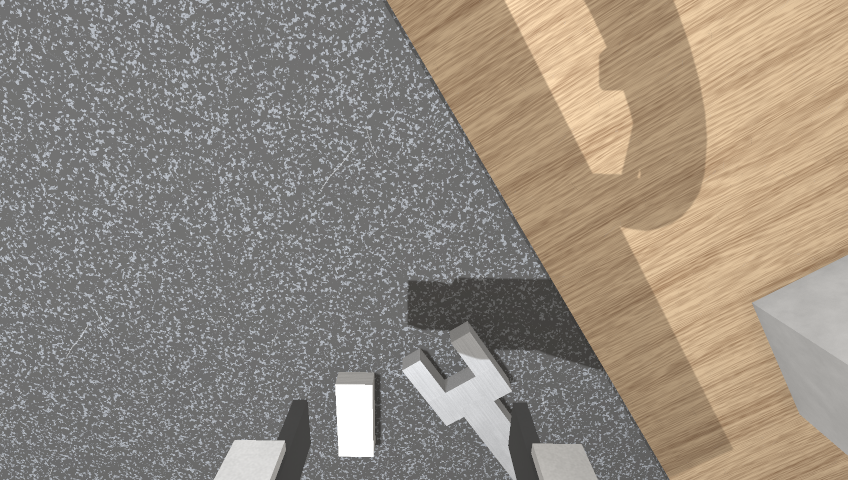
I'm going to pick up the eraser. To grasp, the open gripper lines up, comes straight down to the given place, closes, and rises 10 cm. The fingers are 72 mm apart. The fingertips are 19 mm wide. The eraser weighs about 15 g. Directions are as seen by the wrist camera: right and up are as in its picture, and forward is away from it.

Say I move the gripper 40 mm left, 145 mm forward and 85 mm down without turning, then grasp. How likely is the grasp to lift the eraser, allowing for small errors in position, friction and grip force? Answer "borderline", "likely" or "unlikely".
borderline

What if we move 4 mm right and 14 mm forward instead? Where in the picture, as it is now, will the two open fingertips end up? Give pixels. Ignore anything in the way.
[329, 406] and [514, 408]

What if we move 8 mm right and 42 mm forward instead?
[351, 381] and [509, 384]

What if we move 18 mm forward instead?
[321, 401] and [501, 403]
